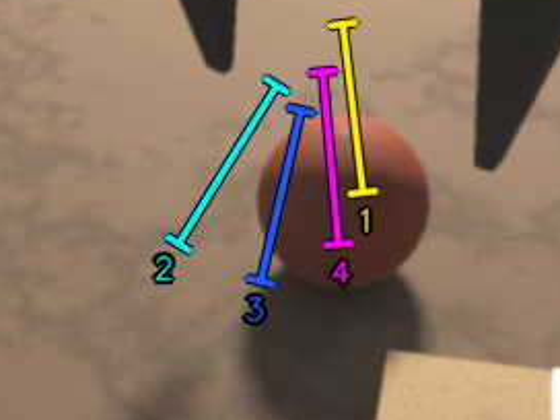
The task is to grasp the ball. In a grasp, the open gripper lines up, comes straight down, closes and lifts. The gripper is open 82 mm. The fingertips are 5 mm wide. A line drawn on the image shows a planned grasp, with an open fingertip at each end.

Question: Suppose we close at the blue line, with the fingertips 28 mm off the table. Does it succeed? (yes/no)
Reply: no
